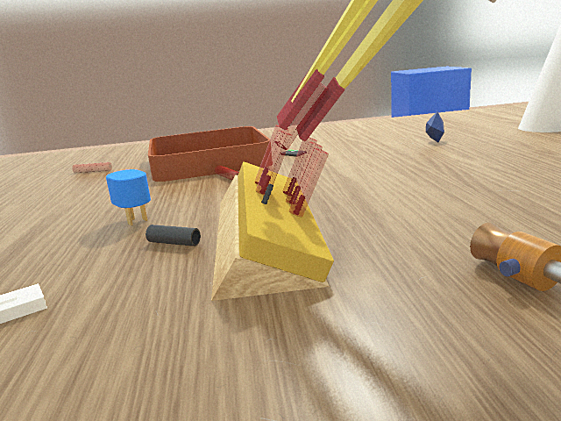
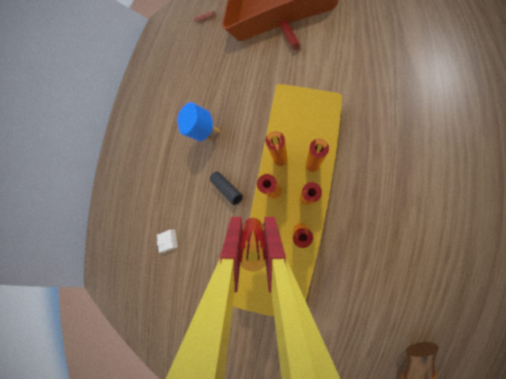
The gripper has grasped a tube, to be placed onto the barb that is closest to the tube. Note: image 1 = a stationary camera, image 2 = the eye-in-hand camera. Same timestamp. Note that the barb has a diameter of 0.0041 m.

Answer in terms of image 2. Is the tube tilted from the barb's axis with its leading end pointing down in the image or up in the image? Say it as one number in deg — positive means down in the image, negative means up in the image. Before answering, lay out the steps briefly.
Leading end at [253, 227]
30 mm back along its center line: [253, 244]
If it were straight, that would be at [240, 231]
The difference has a component of 12.9 px down in the image
At about 2.52 px/mm, that's 12.9 / 2.52 = 5.1 mm
Its rear end leans asin(5.1 / 30) = 10° that way, so its leading end points up in the image
=> -10
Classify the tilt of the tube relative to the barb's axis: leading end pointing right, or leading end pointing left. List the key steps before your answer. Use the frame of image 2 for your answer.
Leading end at [253, 227]
30 mm back along its center line: [253, 244]
If it were straight, that would be at [240, 231]
The difference has a component of 12.4 px right
At about 2.5 px/mm, that's 12.4 / 2.5 = 5.0 mm
Its rear end leans asin(5.0 / 30) = 10° that way, so its leading end points left
=> Left
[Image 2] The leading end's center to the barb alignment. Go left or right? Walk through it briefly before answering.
Leading end at [253, 227], barb at [265, 225]
Gap along the axis ≈ 26.0 mm
Pushed straight on, it lands at [260, 224]
Its miss has a component of 5.4 px left
Scale that way ≈ 1.61 px/mm
Offset = 5.4 / 1.61 = 3.4 mm
=> Right
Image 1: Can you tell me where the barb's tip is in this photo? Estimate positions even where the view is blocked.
[271, 184]
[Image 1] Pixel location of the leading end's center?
[280, 145]
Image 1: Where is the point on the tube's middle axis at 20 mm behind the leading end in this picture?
[298, 118]
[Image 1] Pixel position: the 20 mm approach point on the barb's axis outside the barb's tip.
[282, 155]
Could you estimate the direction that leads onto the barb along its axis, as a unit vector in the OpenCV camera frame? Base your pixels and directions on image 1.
[-0.36, 0.89, 0.27]
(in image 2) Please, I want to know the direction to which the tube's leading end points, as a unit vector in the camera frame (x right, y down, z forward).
[0.00, -0.08, 1.00]
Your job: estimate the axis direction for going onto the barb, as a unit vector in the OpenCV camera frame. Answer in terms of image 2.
[0.17, 0.09, 0.98]
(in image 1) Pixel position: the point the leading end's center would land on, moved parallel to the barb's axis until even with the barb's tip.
[266, 183]
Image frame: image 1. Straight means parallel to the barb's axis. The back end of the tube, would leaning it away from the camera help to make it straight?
Yes
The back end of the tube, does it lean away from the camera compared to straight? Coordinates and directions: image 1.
No
